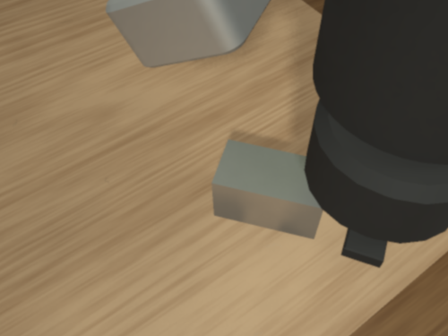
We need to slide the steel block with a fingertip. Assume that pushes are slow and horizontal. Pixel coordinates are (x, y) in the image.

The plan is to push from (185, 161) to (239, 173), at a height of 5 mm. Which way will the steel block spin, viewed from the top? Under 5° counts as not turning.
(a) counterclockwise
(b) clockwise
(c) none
b

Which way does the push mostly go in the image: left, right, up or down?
right
